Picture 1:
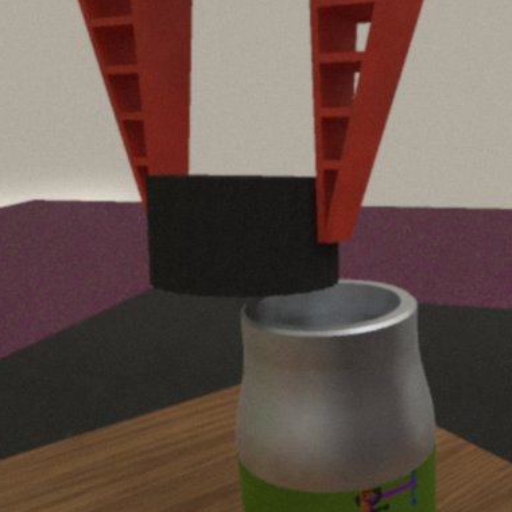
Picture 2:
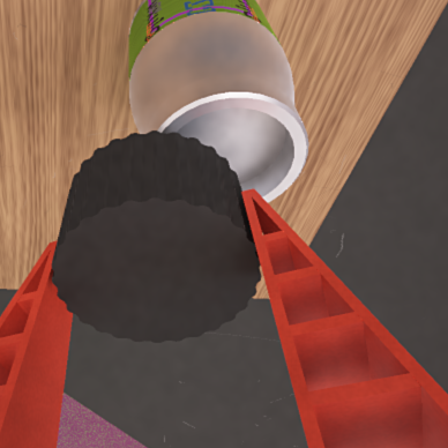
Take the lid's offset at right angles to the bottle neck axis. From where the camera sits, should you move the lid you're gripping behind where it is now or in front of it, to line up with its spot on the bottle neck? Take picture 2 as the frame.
In front
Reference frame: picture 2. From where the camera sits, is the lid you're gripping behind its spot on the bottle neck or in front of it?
Behind
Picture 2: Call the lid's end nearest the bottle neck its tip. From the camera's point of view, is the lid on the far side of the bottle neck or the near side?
The far side
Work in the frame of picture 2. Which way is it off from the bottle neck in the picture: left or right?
Left
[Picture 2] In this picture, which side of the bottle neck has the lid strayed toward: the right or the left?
It has strayed toward the left.
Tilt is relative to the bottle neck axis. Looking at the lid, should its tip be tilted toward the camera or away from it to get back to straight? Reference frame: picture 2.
toward
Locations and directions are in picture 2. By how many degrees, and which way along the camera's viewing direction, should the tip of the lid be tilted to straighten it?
7° toward the camera
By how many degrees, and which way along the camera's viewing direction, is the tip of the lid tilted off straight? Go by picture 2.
7° away from the camera
